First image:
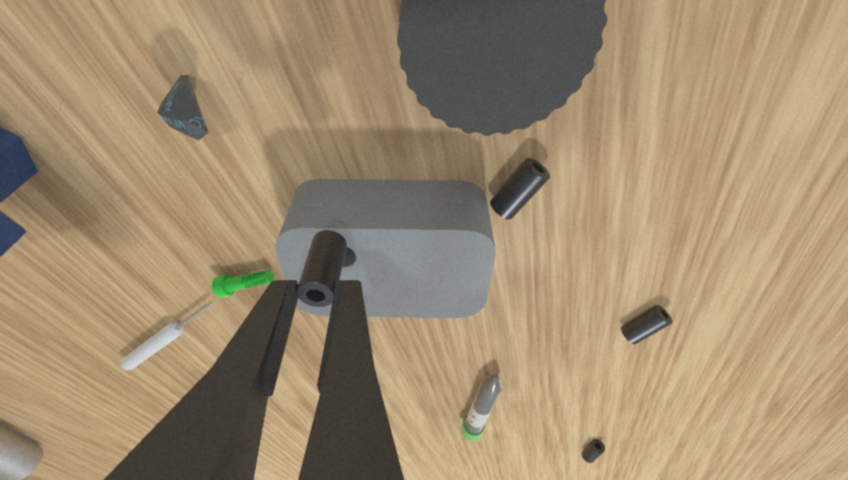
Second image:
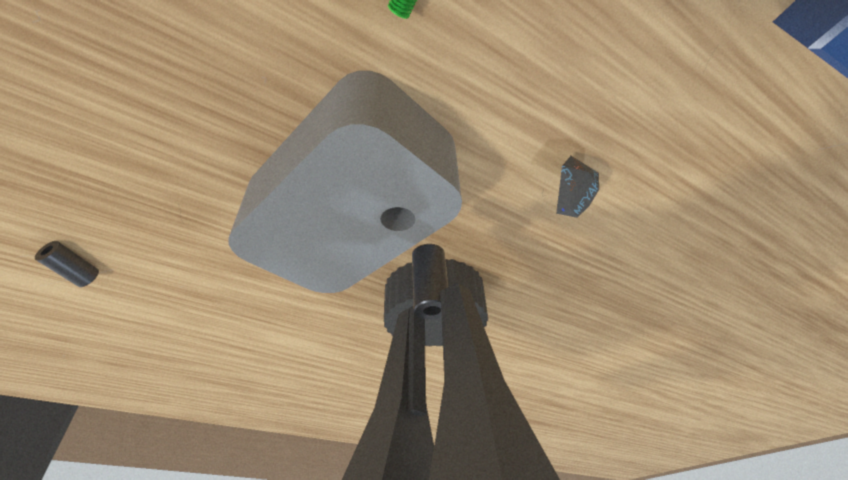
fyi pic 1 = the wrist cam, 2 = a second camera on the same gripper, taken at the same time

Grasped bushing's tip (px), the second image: [428, 254]
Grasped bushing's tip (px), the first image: [329, 243]
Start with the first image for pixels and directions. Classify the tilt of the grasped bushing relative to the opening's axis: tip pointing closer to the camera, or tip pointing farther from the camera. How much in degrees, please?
0°
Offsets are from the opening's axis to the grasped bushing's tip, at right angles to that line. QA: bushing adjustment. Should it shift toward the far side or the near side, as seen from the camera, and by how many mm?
Far side, 12 mm
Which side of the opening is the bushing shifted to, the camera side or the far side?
The camera side, 12 mm.
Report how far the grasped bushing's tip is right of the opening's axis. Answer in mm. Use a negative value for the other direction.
-4
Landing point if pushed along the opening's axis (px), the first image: [333, 227]
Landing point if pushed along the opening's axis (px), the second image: [427, 237]
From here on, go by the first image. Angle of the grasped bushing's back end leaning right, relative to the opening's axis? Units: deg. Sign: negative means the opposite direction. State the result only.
-1
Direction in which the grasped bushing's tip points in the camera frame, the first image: [0.03, -0.68, 0.74]
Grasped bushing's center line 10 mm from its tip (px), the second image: [430, 281]
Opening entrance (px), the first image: [340, 256]
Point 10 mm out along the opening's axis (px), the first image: [335, 279]
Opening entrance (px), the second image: [397, 219]
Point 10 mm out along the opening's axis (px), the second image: [397, 245]
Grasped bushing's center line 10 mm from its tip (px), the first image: [323, 267]
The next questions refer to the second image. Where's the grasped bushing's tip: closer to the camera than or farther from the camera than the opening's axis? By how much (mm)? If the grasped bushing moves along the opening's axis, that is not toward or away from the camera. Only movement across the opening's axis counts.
8 mm farther
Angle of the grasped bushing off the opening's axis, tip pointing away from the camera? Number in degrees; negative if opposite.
0
